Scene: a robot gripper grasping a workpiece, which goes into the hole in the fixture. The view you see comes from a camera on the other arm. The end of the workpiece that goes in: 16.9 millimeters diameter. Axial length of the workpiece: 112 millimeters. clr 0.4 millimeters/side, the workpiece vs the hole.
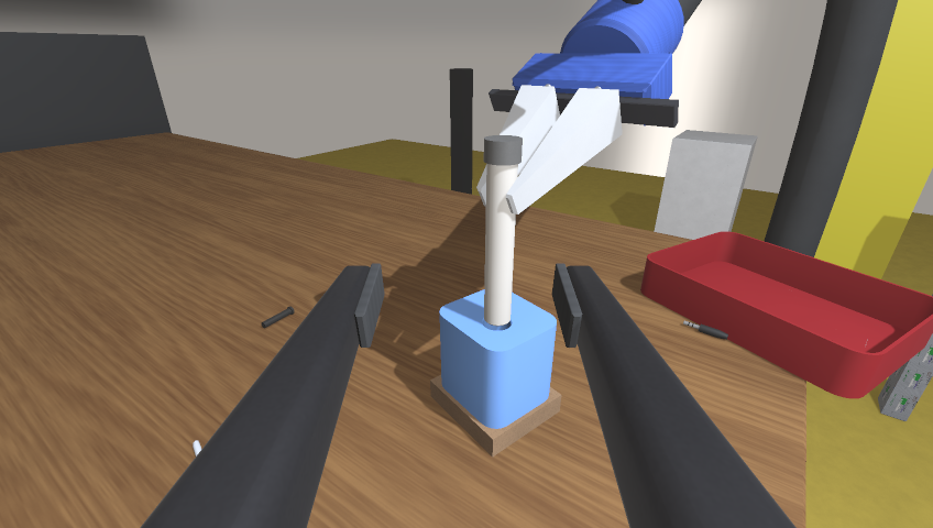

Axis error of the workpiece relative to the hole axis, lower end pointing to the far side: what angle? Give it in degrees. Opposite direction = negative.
0

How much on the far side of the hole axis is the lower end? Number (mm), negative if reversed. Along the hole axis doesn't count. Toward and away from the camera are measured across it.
+0.3
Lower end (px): [497, 319]
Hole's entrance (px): [496, 322]
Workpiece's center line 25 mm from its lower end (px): [498, 284]
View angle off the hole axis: 57°
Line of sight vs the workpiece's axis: 57°
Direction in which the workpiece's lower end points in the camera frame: [0.00, 0.90, 0.43]
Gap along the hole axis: 1.9 mm
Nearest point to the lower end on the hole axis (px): [496, 319]
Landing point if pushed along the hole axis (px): [497, 321]
